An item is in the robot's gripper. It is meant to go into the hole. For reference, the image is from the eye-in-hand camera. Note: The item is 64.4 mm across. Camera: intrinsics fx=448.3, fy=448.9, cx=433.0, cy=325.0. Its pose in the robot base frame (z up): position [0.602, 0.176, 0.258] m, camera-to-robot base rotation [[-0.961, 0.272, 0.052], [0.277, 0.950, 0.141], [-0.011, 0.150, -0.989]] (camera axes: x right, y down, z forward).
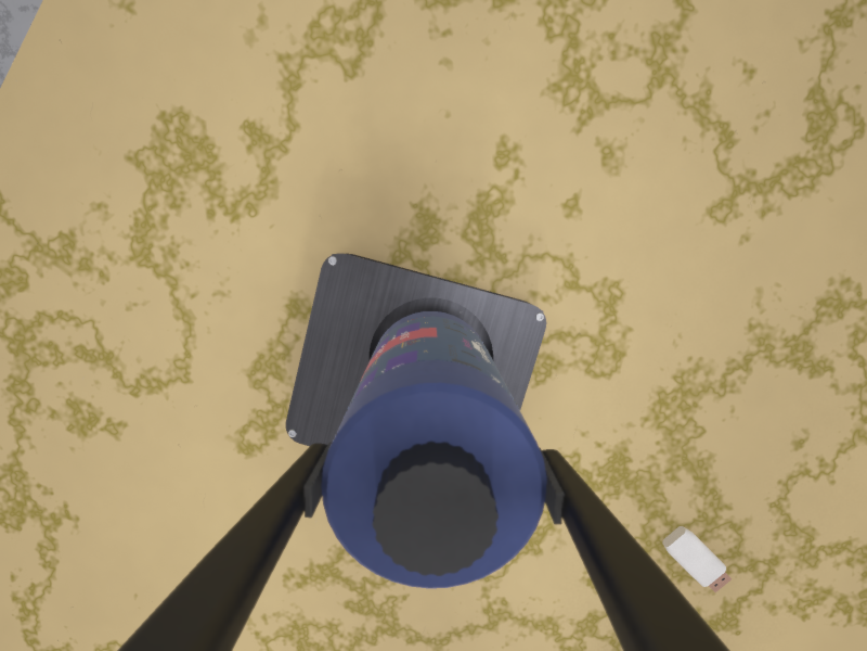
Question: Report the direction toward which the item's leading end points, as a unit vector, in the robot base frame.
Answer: [0.01, -0.05, -1.00]

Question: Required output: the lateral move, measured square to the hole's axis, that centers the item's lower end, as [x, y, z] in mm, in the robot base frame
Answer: [-0.8, -2.7, 0.0]

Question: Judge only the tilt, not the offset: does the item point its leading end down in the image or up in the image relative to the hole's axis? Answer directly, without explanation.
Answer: Up

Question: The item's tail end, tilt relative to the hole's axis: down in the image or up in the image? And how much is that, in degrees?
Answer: Down, 2 degrees

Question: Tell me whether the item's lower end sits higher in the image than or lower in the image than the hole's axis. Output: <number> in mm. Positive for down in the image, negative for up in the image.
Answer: +2.8

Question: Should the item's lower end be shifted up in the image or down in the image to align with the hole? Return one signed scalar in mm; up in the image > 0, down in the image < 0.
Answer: +2.8

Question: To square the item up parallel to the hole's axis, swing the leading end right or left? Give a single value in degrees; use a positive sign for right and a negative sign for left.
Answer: +1

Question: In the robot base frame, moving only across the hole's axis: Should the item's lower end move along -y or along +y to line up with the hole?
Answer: -y

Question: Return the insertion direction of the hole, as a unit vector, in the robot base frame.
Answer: [0.00, 0.00, -1.00]

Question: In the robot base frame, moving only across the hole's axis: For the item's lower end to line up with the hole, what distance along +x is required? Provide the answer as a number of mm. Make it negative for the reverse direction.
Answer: -0.8

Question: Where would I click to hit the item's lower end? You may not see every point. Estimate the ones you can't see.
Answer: (430, 367)

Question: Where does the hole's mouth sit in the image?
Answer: (431, 360)

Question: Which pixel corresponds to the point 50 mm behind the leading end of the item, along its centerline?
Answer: (431, 399)

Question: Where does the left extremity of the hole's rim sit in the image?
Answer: (368, 359)

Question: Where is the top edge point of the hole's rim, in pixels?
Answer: (431, 297)

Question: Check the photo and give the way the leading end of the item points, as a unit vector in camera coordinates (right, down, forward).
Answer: [-0.01, -0.19, 0.98]

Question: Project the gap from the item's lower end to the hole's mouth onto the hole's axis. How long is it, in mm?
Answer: Unclear from nearly end-on: roughly 0 to 14 mm. A look from the side would help.

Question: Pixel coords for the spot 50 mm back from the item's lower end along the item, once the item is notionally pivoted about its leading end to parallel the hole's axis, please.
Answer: (428, 395)

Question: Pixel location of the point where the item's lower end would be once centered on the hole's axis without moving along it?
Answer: (430, 362)

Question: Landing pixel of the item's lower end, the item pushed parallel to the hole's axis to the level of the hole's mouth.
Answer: (430, 364)
